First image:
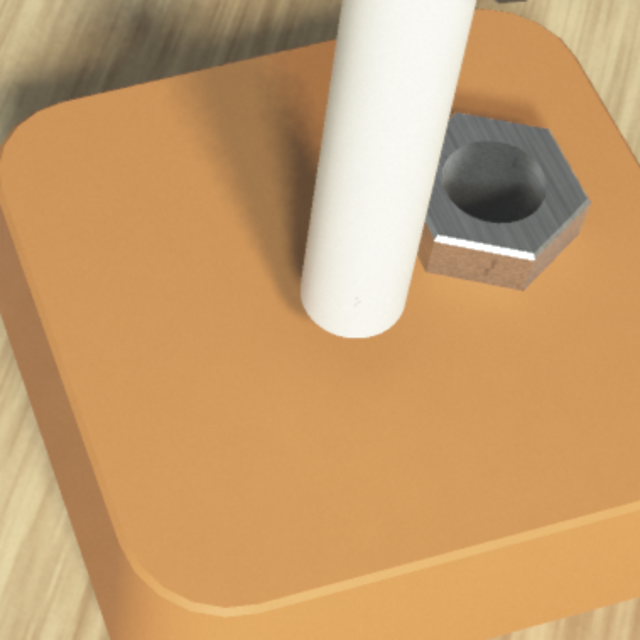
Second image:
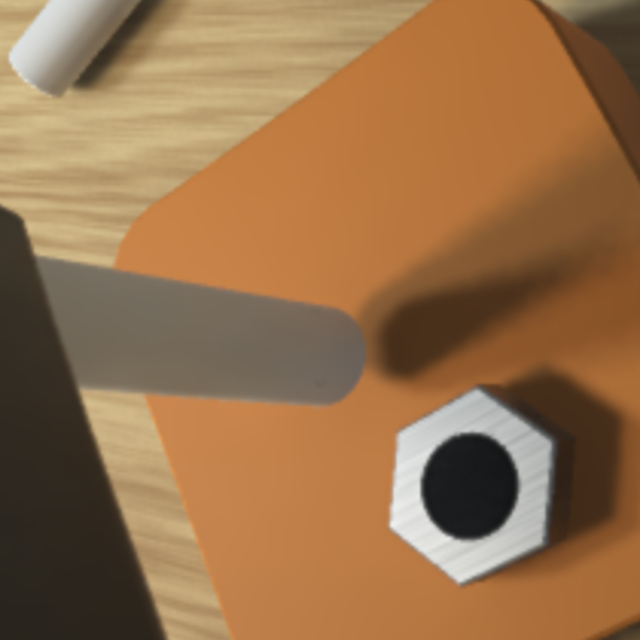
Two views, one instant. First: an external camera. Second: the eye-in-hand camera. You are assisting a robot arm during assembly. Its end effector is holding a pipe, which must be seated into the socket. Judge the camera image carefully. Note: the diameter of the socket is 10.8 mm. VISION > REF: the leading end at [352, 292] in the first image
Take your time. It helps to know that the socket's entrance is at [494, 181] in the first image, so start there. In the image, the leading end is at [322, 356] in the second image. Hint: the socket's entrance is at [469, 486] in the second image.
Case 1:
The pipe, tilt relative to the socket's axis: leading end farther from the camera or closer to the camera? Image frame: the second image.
Closer

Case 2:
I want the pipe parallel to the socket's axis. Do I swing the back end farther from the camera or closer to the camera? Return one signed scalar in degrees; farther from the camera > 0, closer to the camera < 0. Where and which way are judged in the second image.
-2.7

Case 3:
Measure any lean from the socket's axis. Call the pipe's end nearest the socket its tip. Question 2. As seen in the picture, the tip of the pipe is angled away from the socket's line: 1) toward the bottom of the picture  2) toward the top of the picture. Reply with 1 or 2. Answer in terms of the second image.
1

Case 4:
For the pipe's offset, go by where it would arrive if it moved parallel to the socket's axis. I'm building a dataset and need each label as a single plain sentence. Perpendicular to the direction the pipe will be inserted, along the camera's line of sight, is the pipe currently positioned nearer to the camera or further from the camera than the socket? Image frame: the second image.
It is positioned further from the camera.

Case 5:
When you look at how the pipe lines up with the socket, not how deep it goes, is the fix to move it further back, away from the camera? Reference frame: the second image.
No

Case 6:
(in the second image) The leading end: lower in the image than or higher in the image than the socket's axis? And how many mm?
13.6 mm higher

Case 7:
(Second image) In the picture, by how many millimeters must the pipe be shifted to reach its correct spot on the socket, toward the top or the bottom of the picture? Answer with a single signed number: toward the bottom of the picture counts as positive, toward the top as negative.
+13.6 mm
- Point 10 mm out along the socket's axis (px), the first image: [513, 121]
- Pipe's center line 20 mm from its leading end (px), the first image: [374, 180]
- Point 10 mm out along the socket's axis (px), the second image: [427, 492]
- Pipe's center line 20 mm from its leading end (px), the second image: [211, 343]
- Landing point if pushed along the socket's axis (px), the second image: [324, 356]
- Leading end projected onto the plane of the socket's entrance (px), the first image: [352, 295]

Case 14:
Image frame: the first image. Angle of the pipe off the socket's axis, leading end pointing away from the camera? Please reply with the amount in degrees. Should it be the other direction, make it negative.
3.0
